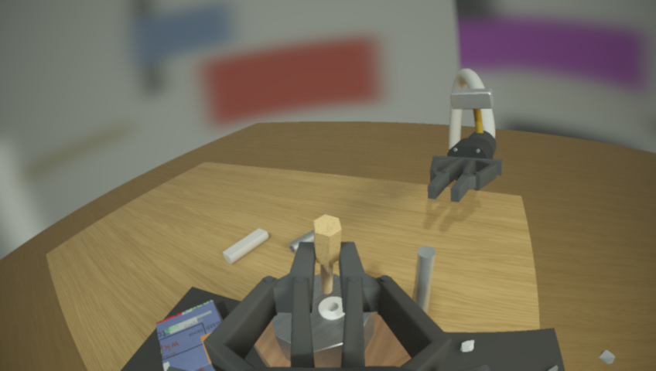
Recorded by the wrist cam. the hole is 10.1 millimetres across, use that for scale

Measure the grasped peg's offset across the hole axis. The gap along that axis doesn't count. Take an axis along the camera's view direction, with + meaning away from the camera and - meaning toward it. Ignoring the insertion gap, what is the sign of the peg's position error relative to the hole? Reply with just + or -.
-
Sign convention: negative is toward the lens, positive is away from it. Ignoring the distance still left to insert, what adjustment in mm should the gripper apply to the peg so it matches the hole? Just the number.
7.9
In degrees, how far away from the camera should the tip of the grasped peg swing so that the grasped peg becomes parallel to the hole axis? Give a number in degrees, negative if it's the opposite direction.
-16
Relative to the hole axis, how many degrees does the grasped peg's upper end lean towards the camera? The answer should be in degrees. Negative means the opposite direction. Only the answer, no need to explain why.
16
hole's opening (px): [332, 306]
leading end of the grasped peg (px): [326, 289]
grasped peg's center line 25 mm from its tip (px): [326, 271]
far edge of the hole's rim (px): [331, 302]
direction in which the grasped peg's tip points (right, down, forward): [-0.01, 0.77, 0.64]
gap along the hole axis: 0.0308 m
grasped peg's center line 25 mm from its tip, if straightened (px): [322, 264]
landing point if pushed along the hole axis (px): [331, 314]
